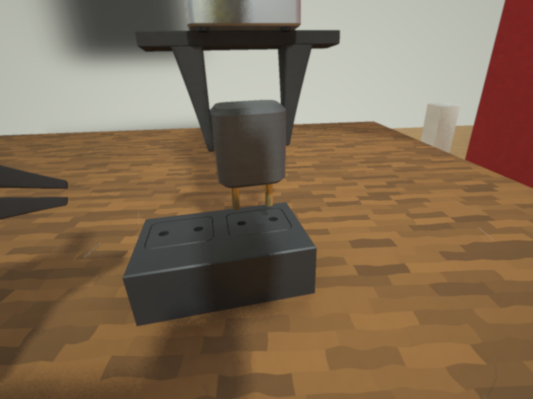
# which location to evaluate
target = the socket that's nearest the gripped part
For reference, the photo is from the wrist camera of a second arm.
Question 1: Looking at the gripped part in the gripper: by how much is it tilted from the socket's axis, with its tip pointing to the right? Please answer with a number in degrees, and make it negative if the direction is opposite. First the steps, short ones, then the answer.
Tip at [252, 207]
50 mm back along its center line: [248, 119]
If it were straight, that would be at [247, 118]
The difference has a component of 0.6 px to the right
At about 2.01 px/mm, that's 0.6 / 2.01 = 0.3 mm
Its rear end leans asin(0.3 / 50) = 0° that way
Answer: 0

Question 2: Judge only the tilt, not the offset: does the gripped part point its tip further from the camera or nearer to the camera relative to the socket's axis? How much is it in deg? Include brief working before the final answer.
If it were straight, the gripped part would be seen about 64° from end-on
It's seen about 60° from end-on
Its rear end leans 64 - 60 = 4° nearer to the camera, so its tip points further from the camera
Answer: further, 4 degrees

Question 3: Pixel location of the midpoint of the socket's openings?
[257, 221]

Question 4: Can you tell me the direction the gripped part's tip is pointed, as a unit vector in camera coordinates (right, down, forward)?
[0.02, 0.88, 0.47]

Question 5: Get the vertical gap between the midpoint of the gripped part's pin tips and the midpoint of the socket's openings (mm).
10.1 mm

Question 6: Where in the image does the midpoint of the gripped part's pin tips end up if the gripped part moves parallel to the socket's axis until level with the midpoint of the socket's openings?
[253, 222]
